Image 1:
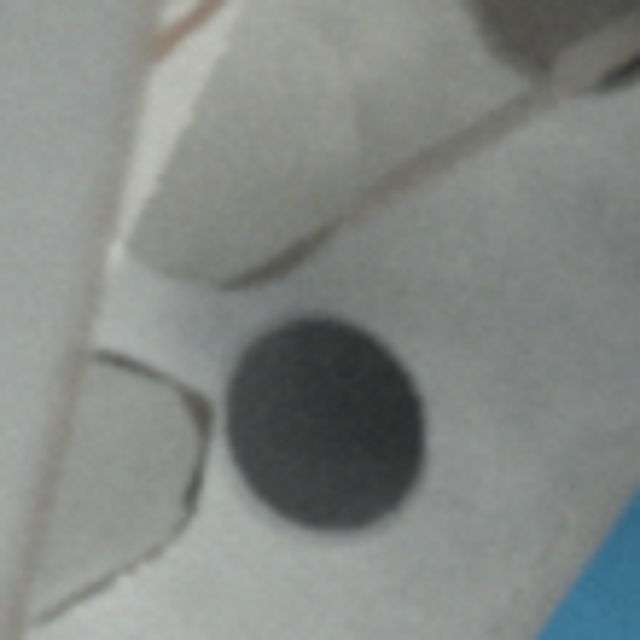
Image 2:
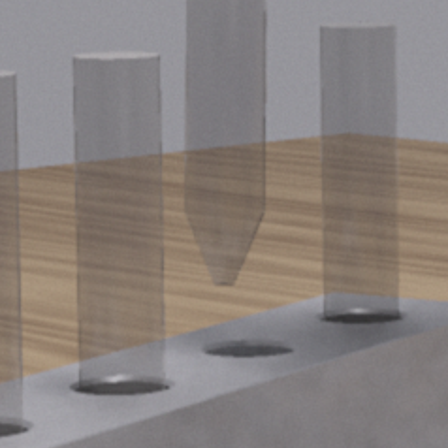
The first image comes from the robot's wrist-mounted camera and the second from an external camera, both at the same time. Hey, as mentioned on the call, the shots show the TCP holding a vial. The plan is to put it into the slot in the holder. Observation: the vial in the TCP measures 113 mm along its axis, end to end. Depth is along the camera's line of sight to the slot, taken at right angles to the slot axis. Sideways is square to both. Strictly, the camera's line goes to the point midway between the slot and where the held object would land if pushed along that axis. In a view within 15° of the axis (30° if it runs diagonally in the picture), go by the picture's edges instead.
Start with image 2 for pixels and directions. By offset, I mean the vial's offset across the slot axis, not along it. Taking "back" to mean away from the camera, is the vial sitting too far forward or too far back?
too far back
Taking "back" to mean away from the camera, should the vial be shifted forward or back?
forward
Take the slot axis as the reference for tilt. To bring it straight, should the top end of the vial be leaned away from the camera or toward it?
Lean it 4 degrees toward the camera.
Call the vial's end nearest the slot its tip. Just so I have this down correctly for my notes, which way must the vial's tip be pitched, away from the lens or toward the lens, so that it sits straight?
Away
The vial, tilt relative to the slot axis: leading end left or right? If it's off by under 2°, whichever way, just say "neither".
neither
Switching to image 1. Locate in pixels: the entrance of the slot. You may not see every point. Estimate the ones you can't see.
(317, 431)
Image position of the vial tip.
(191, 413)
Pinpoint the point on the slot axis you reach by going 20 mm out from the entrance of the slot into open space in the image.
(205, 513)
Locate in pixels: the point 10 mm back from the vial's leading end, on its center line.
(130, 445)
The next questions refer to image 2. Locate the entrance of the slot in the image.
(249, 348)
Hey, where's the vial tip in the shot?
(224, 284)
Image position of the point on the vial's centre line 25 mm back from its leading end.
(225, 160)
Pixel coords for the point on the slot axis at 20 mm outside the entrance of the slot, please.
(248, 249)
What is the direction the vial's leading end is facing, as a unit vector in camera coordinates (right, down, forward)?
[-0.01, 1.00, 0.01]
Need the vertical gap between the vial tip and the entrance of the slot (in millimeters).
12.2
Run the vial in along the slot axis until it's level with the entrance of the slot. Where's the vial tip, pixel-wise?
(225, 344)
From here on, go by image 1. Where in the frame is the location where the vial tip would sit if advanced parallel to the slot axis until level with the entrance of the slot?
(259, 369)
